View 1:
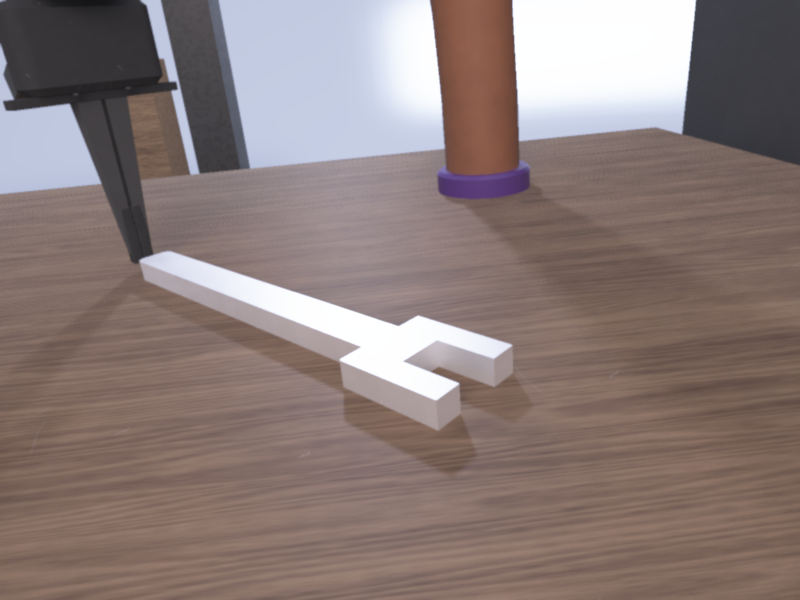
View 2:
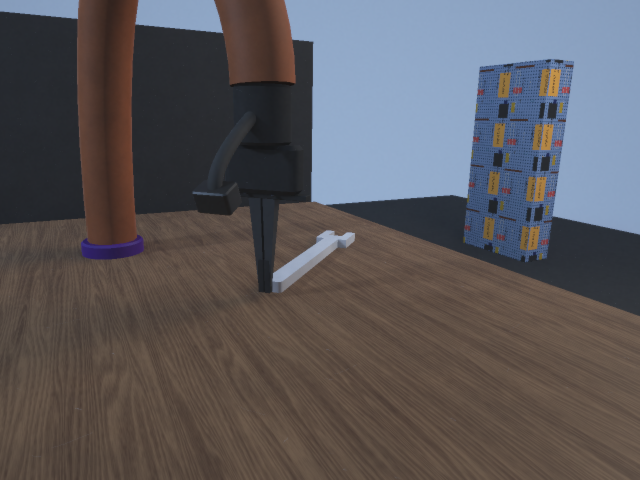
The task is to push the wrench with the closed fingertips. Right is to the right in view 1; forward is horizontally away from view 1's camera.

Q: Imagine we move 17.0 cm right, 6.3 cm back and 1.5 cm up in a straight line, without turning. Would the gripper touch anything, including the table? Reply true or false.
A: true
